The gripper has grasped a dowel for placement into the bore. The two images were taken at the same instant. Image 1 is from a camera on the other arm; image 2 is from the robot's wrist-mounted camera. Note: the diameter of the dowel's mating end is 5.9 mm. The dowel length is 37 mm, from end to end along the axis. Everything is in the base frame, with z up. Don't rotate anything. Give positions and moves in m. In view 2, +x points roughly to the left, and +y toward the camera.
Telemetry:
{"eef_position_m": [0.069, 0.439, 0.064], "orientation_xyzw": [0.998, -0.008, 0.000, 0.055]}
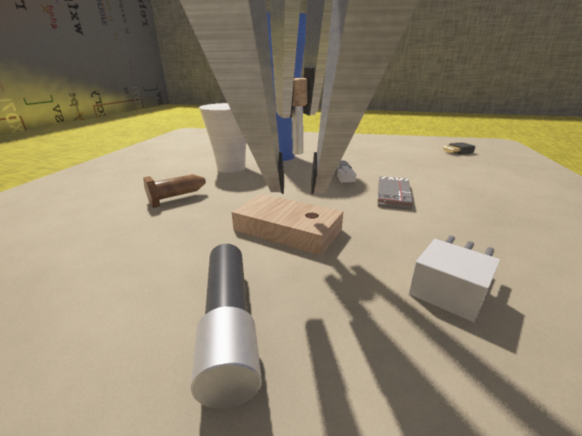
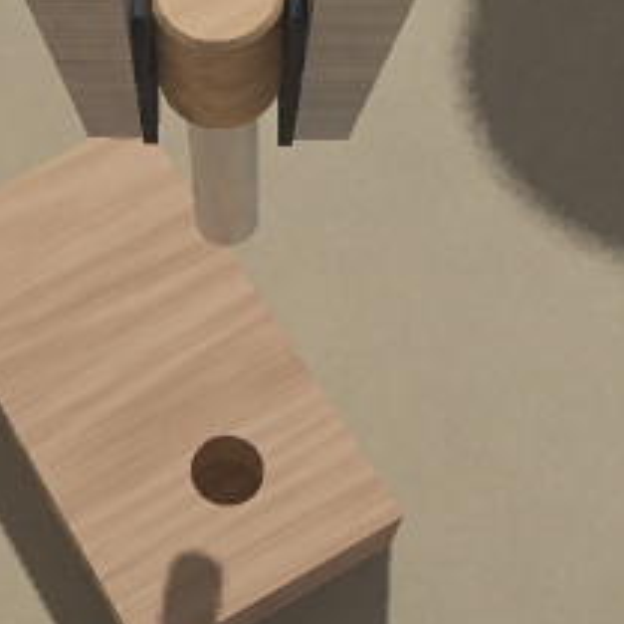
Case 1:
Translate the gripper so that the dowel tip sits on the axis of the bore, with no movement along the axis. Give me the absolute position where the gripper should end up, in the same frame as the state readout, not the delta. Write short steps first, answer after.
Now at [0.069, 0.439, 0.064]
Move by [0.000, 0.015, 0.000]
x: 0.069 + 0.000 = 0.069
y: 0.439 + 0.015 = 0.454
z: 0.064 + 0.000 = 0.064
=> [0.069, 0.454, 0.064]
